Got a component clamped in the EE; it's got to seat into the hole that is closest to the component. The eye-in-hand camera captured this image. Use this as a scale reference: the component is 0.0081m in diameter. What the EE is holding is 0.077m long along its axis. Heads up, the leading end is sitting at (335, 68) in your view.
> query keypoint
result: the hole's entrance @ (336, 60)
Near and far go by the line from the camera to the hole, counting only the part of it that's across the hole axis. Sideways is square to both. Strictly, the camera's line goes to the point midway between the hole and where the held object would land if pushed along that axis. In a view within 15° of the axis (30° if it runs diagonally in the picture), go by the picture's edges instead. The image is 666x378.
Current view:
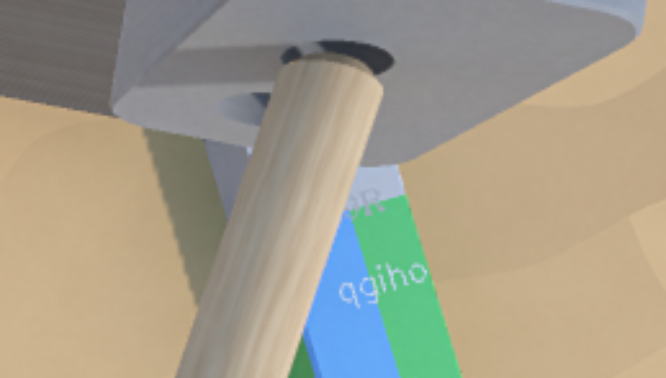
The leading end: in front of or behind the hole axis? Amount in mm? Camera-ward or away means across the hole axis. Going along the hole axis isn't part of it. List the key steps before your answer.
Leading end at (335, 68), hole at (336, 60)
Gap along the axis ≈ 0.6 mm
Pushed straight in, it lands at (336, 61)
Its miss has a component of 0.8 px away from the viewer
Scale that way ≈ 4.7 px/mm
Offset = 0.8 / 4.7 = 0.2 mm
Final answer: behind, 0.2 mm
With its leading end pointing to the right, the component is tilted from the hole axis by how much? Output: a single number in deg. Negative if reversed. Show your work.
Leading end at (335, 68)
20 mm back along its center line: (256, 301)
If it were straight, that would be at (296, 311)
The difference has a component of 41.2 px to the left
At about 13.44 px/mm, that's 41.2 / 13.44 = 3.1 mm
Its tail end leans asin(3.1 / 20) = 9° that way, so its leading end points to the right
Final answer: 9
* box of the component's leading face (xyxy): [300, 52, 370, 83]
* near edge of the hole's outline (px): (340, 40)
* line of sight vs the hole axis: 69°
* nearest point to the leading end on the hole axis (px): (335, 67)
